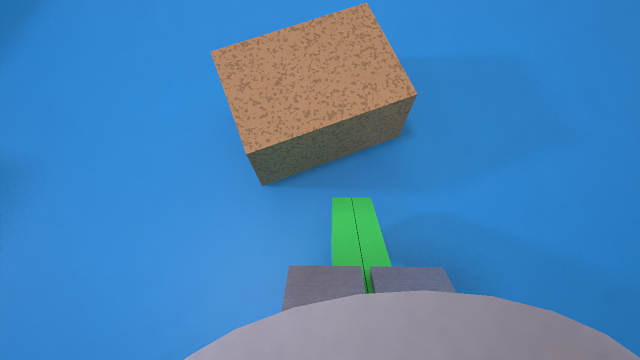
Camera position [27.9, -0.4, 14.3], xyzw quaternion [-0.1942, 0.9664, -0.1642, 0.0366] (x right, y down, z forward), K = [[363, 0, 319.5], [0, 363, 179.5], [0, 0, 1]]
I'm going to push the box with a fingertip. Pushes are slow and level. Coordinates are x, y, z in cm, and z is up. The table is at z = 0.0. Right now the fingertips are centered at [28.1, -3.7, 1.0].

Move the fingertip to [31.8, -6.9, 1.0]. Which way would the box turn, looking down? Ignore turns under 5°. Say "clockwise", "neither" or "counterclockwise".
clockwise

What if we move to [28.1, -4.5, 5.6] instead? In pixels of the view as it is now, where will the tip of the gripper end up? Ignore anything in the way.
[374, 150]
